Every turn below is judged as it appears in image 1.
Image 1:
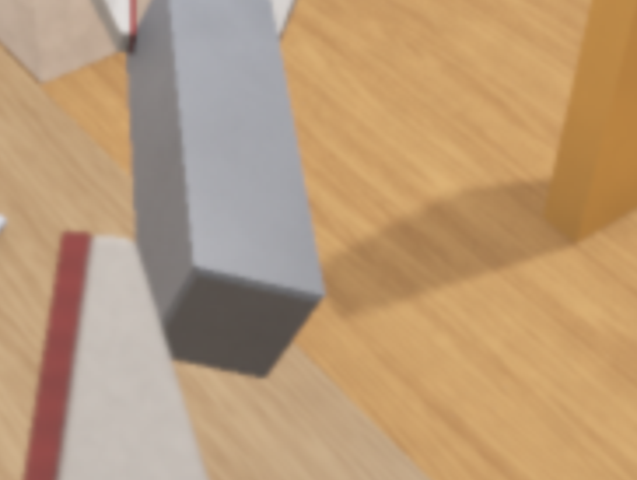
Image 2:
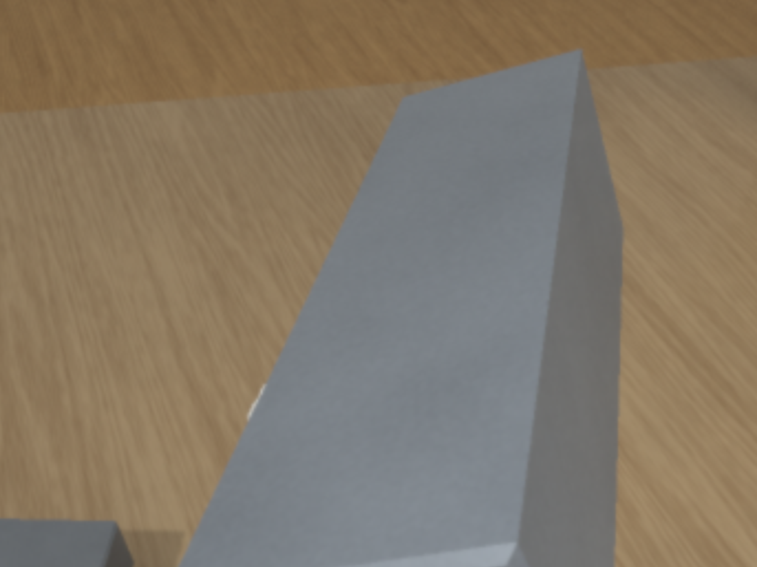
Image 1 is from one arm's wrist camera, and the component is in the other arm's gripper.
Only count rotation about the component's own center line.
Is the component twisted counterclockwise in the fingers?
No

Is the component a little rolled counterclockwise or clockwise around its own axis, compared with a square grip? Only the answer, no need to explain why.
Clockwise

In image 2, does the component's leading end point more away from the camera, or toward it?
Away
